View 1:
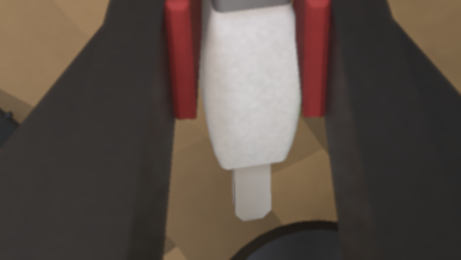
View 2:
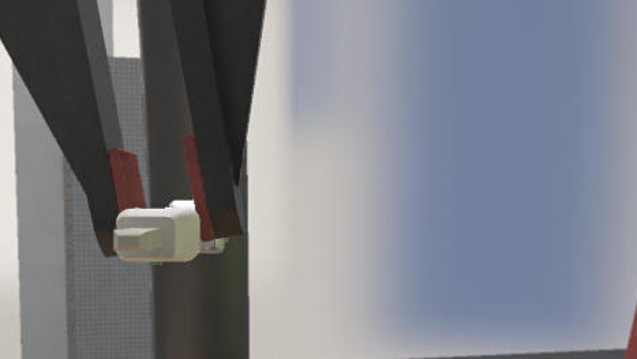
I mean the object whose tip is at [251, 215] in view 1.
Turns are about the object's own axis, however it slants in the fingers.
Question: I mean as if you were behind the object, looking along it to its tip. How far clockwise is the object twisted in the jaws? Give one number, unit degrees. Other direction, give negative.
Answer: -10
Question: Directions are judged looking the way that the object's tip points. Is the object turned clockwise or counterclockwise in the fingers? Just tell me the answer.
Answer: counterclockwise
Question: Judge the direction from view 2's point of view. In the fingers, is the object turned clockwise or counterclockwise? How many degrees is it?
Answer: 10° clockwise
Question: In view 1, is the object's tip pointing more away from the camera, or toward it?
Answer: away
